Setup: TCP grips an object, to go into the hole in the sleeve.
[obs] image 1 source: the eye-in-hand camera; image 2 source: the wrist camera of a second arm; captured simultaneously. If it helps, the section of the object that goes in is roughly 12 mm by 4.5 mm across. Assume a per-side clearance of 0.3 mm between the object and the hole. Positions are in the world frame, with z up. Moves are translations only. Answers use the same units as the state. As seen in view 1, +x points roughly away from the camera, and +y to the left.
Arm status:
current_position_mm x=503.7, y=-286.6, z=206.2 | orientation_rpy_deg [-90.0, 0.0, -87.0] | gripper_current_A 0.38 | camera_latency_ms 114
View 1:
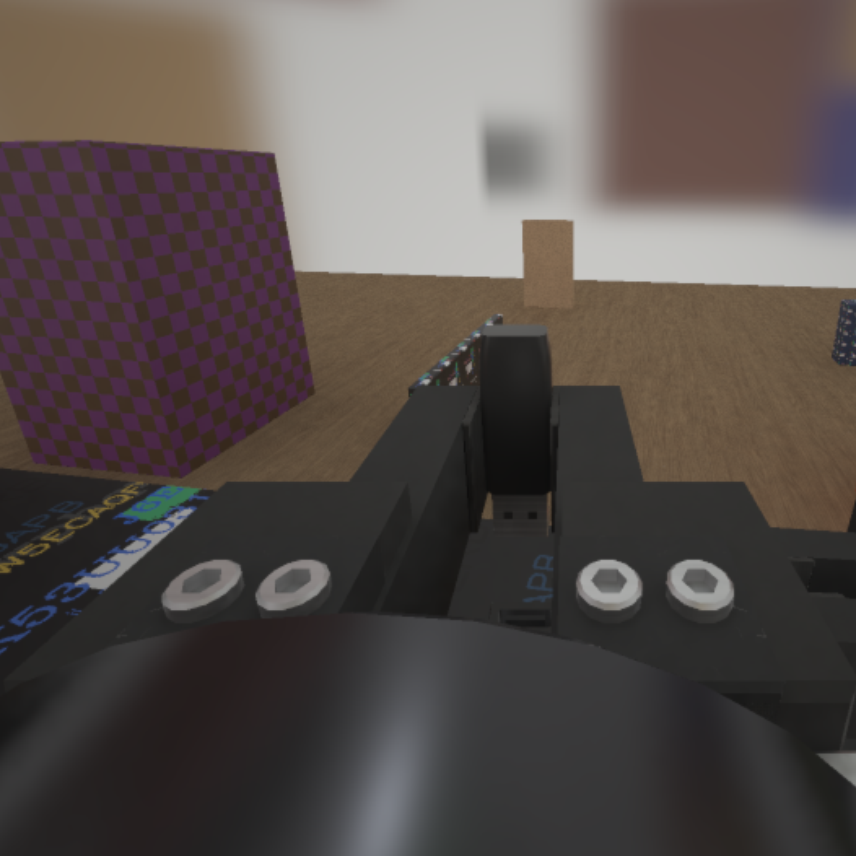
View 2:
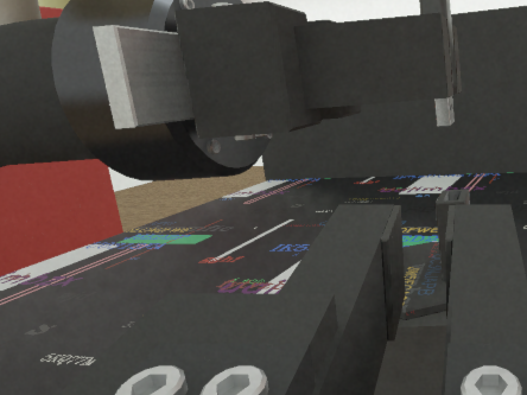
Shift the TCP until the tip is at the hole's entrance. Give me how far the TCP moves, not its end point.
x=0.0, y=0.0, z=-24.9
